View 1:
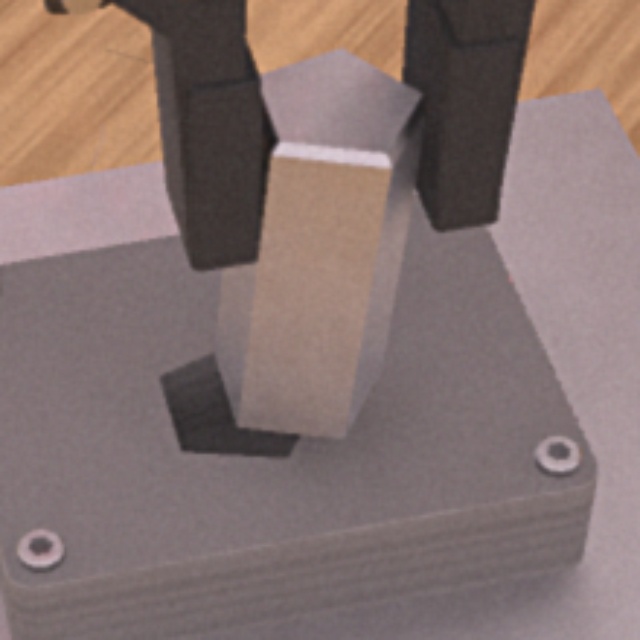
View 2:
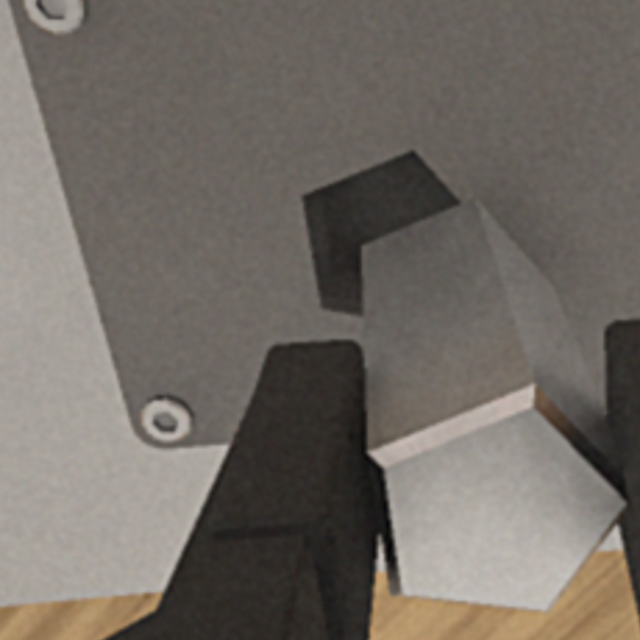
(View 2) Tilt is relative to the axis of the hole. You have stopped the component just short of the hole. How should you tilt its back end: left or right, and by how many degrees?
Left, 5°
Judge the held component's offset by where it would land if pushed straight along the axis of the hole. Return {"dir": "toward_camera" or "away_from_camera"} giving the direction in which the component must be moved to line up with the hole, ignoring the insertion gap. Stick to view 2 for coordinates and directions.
{"dir": "toward_camera"}
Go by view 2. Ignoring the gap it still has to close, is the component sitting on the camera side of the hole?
No
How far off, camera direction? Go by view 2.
3 mm too far from the camera.
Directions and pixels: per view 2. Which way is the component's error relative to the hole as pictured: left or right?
Right
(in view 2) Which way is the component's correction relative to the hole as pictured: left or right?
Left
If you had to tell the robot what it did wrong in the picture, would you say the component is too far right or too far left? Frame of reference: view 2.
I'd say it's too far right.
